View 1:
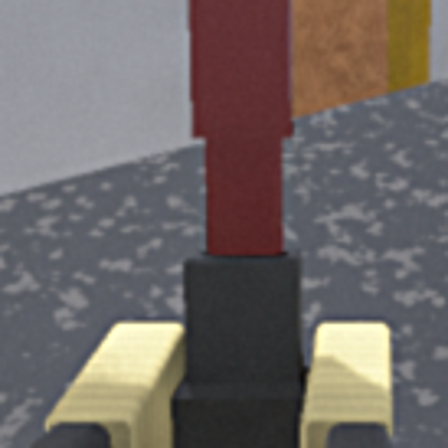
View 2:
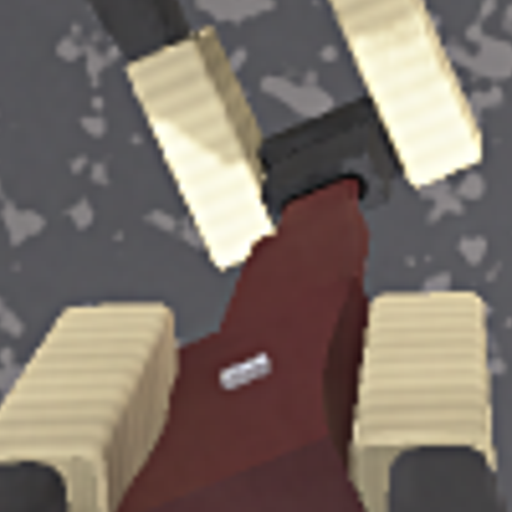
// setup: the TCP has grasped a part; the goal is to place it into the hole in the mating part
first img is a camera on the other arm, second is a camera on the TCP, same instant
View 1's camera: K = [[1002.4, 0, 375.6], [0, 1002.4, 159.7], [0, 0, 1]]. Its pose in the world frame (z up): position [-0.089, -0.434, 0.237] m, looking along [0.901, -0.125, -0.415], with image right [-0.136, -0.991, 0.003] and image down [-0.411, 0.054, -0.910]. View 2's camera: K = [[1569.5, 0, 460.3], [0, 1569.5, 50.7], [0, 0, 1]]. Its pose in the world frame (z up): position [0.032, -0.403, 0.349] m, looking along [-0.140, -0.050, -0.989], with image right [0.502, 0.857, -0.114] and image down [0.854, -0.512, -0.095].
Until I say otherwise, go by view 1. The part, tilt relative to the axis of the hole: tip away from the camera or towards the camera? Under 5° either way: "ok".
ok

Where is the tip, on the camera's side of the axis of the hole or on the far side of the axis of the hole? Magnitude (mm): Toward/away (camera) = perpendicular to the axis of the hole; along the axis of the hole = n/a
0 mm

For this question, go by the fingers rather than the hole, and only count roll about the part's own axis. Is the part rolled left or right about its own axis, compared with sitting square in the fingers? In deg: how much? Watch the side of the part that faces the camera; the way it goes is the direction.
right, 21.2°

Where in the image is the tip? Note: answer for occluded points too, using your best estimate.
(245, 252)

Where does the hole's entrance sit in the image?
(244, 253)

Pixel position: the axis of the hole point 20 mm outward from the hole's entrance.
(241, 81)

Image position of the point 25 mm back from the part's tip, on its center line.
(241, 35)

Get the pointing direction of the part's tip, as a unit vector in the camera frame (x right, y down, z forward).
[0.00, 0.99, 0.12]

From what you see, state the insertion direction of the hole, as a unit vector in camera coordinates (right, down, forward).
[0.00, 0.99, 0.11]

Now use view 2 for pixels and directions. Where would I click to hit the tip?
(321, 199)

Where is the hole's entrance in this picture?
(323, 199)

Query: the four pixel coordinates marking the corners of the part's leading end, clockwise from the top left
(282, 205), (352, 176), (360, 193), (290, 222)

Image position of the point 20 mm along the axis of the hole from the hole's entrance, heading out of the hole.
(308, 257)

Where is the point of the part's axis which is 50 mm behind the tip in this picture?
(274, 379)

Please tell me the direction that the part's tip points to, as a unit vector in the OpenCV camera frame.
[-0.01, -0.19, 0.98]

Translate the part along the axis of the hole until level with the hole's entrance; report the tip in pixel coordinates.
(321, 199)

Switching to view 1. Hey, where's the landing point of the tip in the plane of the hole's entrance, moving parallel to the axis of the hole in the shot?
(245, 253)

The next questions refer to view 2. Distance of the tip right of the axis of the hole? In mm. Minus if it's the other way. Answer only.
0
